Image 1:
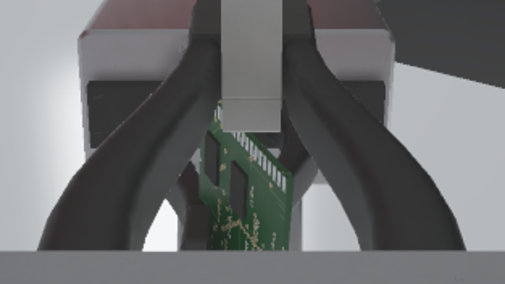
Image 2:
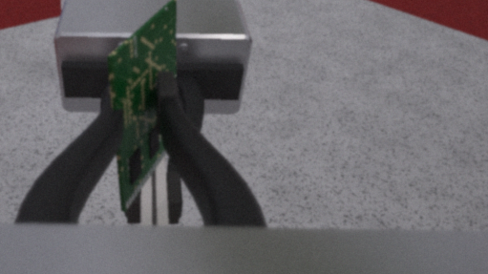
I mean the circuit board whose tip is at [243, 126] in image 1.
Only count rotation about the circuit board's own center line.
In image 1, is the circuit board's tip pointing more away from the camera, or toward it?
toward
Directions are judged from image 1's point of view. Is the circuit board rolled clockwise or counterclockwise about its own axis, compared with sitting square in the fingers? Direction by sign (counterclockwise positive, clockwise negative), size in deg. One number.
28.7
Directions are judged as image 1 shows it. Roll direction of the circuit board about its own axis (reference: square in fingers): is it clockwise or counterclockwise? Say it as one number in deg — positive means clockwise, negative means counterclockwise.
-28.7
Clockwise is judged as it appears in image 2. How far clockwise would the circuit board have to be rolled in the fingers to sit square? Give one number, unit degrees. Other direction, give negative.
-28.7
